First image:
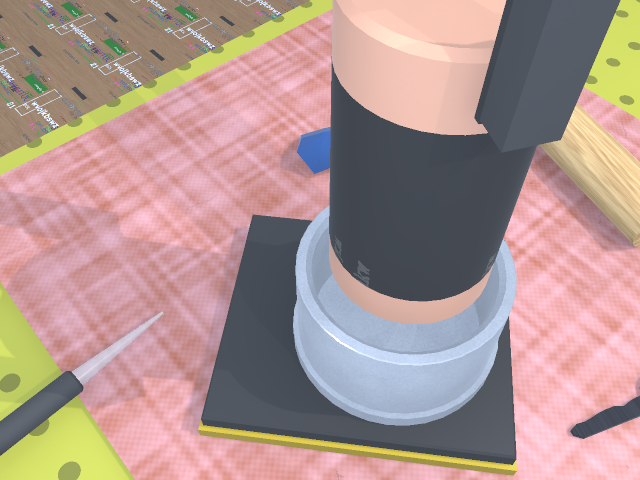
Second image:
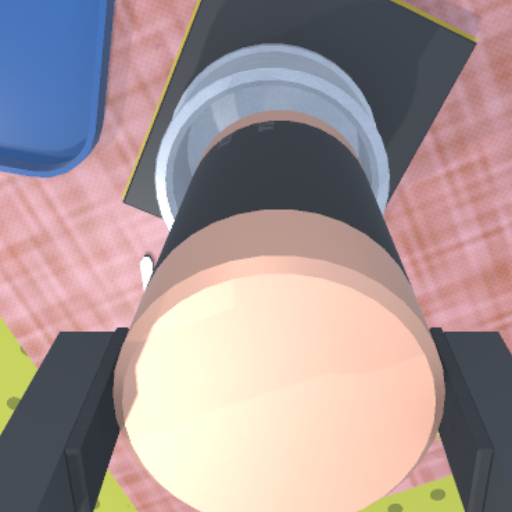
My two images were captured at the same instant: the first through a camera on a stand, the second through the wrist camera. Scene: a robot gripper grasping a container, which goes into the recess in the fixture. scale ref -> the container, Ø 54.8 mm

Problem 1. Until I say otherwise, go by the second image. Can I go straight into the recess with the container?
Yes. It's lined up and straight, so push it straight in.
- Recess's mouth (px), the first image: x=405, y=264
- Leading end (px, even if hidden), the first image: x=408, y=257
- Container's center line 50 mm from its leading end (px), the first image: x=427, y=153
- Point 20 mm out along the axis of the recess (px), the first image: x=412, y=228
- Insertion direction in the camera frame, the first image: [0.00, 0.61, 0.79]
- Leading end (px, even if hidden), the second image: x=279, y=193
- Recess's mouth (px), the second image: x=272, y=187
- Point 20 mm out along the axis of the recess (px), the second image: x=271, y=210
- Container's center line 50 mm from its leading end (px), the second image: x=279, y=263
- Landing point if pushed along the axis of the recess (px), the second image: x=279, y=192
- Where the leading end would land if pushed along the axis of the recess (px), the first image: x=408, y=257
